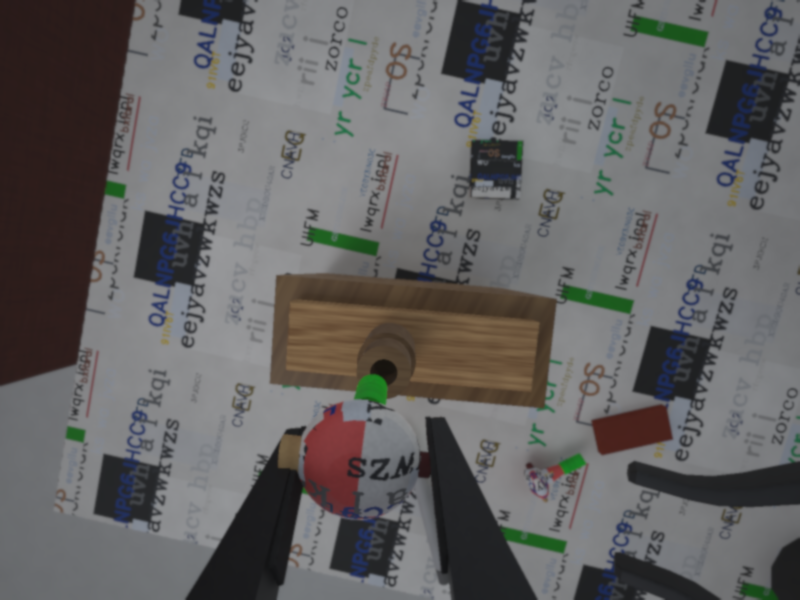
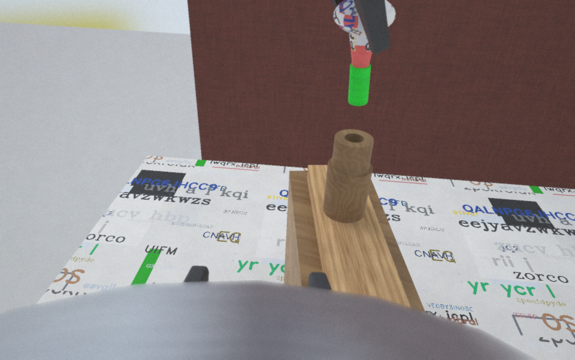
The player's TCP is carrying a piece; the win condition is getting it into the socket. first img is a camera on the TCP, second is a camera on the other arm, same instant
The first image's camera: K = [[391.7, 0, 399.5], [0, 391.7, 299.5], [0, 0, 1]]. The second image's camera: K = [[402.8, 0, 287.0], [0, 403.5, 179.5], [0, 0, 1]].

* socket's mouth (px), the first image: (383, 372)
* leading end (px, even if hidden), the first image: (372, 388)
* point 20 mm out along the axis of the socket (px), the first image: (379, 389)
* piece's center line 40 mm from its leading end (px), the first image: (359, 458)
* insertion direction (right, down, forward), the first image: [0.02, -0.08, 1.00]
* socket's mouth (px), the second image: (354, 137)
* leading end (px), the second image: (357, 102)
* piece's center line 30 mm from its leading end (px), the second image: (362, 39)
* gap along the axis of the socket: 18.5 mm
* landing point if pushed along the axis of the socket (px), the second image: (352, 135)
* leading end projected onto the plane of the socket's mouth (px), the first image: (377, 372)
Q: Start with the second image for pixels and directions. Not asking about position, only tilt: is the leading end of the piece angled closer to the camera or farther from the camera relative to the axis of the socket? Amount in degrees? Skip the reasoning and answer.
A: farther, 3°
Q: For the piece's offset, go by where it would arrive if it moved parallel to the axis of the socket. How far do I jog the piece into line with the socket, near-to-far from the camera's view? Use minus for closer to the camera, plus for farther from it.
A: -2.3 mm
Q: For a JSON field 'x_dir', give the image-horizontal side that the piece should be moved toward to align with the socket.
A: right
